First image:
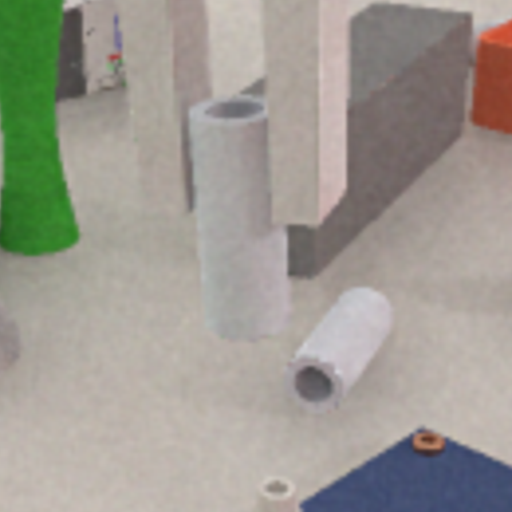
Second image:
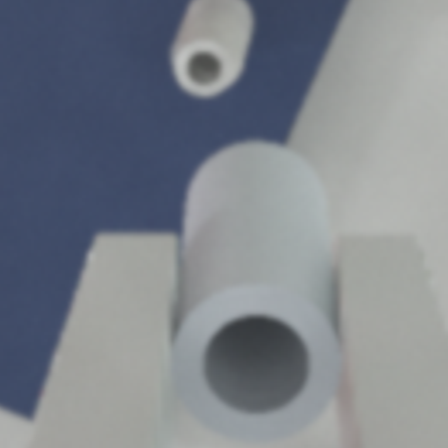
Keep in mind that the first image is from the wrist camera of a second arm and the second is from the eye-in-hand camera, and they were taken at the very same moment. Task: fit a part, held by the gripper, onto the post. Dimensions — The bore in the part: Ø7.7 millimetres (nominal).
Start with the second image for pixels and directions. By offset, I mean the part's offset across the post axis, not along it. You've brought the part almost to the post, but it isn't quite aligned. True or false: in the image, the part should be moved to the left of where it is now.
True
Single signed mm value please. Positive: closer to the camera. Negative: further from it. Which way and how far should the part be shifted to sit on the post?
3.8
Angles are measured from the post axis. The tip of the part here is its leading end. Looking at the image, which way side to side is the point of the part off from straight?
Left
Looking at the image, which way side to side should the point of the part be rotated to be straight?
Right
